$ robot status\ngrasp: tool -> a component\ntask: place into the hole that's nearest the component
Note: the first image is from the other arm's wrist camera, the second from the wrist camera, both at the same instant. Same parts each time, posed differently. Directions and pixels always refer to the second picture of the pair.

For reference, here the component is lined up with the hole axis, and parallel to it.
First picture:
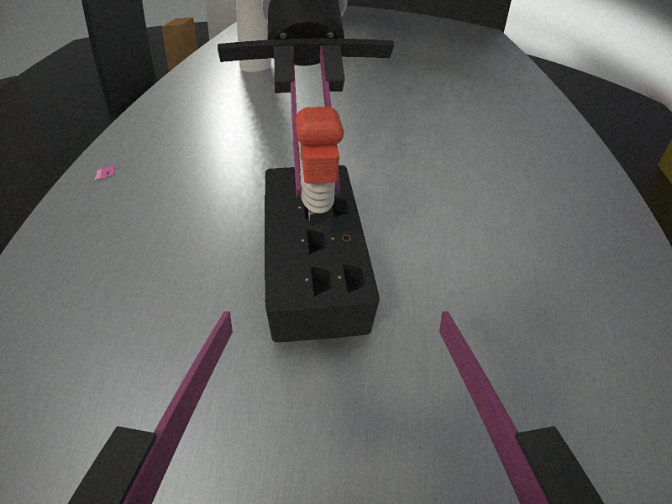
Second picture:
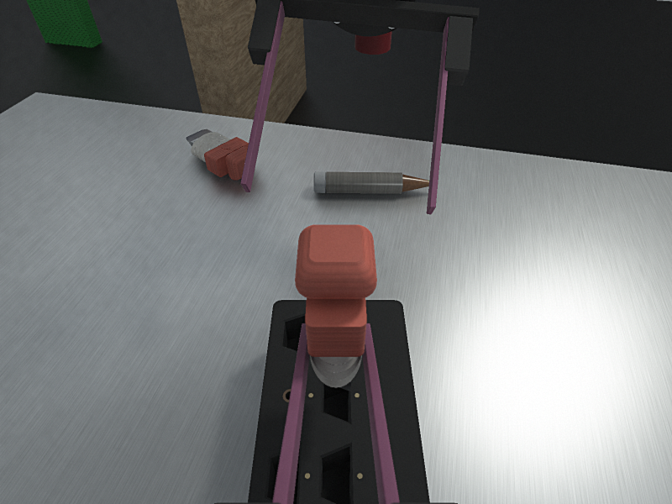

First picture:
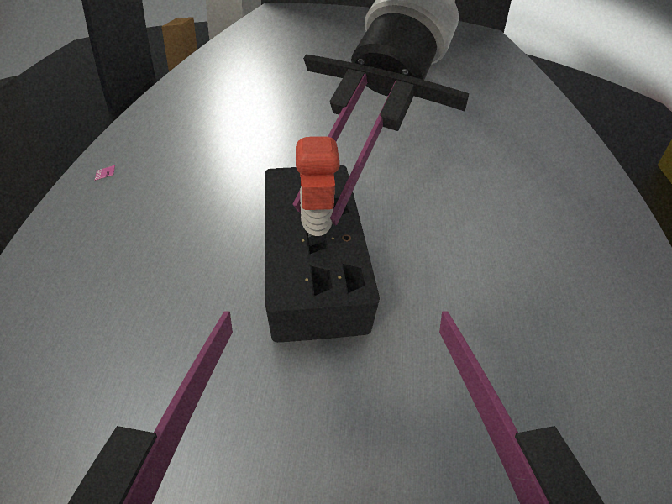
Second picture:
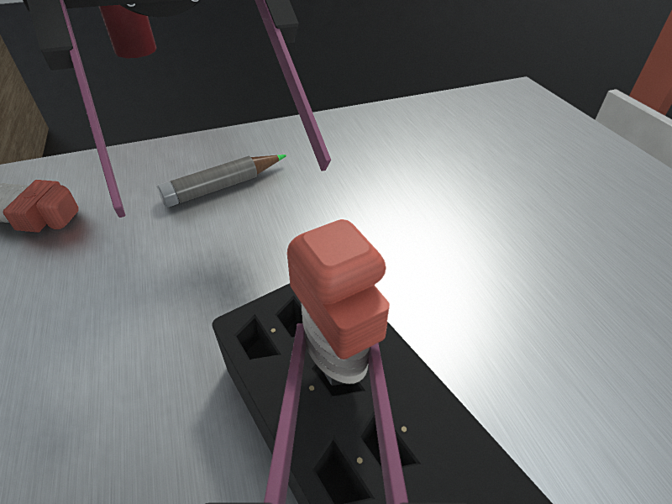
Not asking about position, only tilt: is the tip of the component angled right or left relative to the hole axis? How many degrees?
left, 0.5 degrees
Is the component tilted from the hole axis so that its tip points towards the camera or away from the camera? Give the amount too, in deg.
towards, 0.3 degrees
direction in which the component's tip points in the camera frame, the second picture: [-0.01, 0.71, 0.70]
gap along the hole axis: 3.6 mm

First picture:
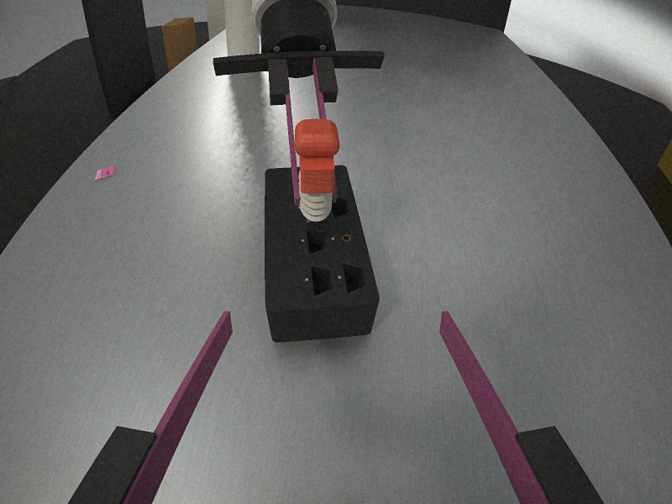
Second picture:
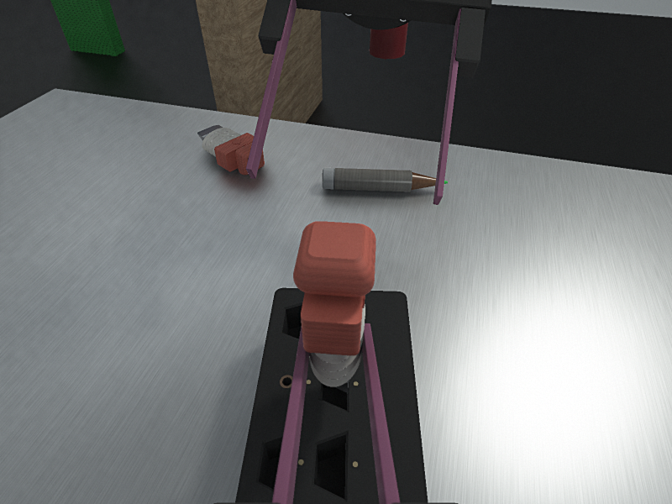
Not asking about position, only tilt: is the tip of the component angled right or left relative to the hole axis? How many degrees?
0.0 degrees
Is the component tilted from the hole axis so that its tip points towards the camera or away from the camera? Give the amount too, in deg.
0.0 degrees
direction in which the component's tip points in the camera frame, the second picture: [0.00, 0.73, 0.69]
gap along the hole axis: 13.6 mm
